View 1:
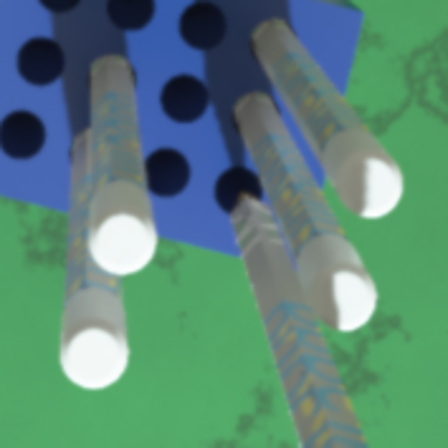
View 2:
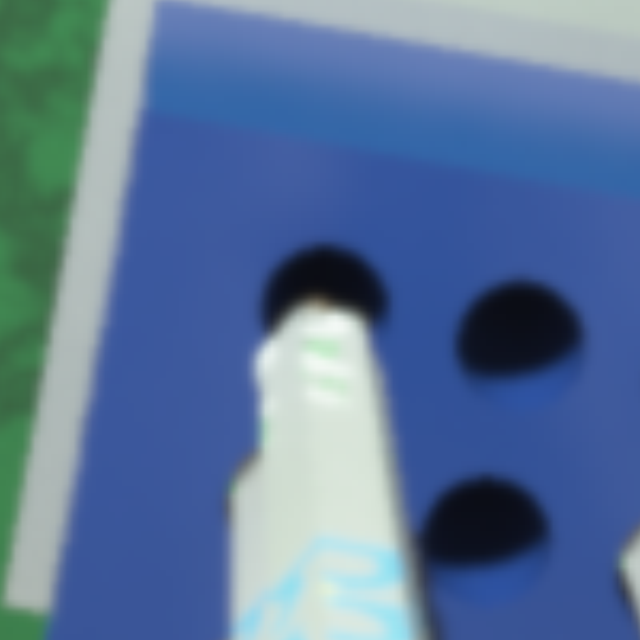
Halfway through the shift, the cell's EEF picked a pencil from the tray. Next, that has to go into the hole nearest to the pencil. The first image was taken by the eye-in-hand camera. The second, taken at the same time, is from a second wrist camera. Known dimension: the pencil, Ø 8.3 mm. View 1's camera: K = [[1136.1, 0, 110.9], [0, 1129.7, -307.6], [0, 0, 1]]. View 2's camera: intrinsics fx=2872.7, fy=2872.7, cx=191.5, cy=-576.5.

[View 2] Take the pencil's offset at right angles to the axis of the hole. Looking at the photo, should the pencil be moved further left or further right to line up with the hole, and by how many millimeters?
Further right, 0.7 mm
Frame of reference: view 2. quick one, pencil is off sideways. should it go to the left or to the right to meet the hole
to the right
